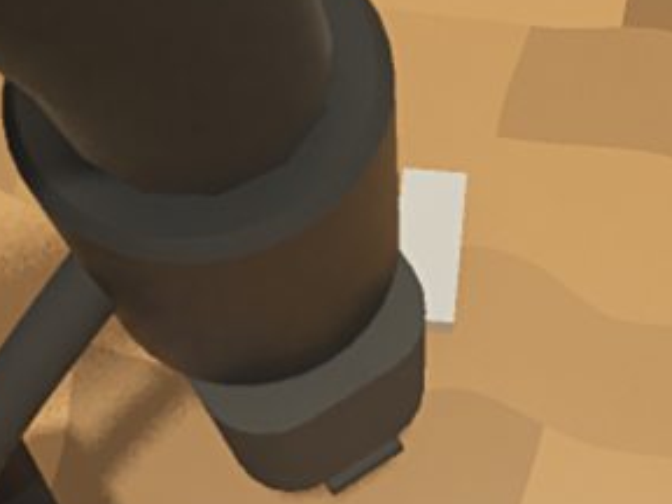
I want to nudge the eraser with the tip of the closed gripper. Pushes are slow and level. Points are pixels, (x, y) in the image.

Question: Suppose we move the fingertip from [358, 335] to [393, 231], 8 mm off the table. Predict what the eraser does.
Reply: It slides along with almost no turn.
